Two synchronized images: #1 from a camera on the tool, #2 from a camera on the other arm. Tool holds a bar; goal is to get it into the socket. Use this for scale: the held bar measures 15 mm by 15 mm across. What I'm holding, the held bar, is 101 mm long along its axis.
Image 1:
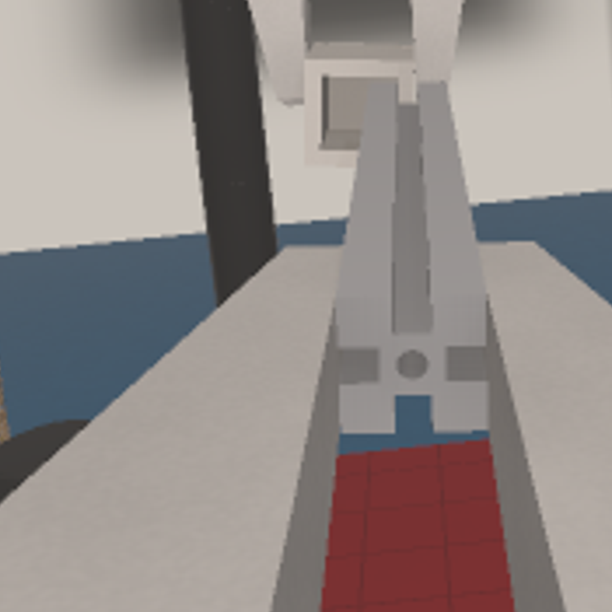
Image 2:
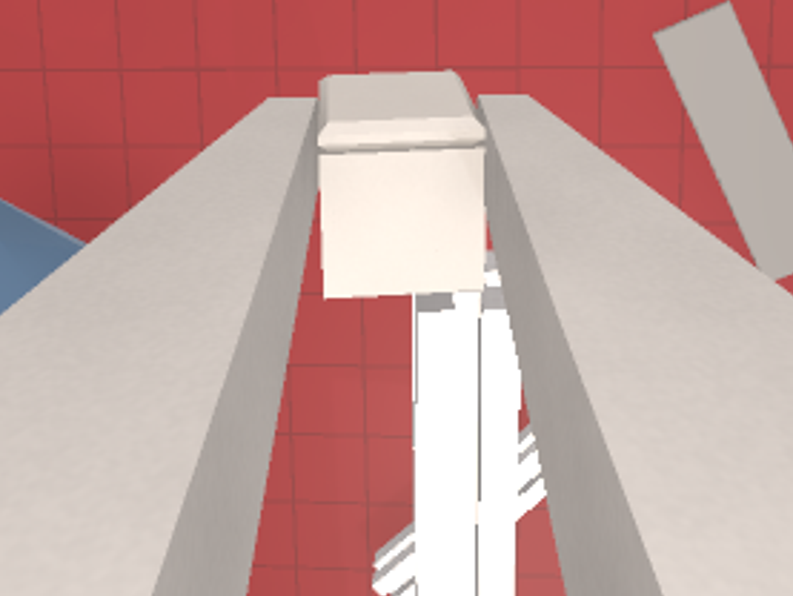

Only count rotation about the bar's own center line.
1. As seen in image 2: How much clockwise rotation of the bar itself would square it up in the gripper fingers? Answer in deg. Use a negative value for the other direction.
0

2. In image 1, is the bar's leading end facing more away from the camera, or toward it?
Away

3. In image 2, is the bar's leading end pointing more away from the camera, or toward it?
Toward
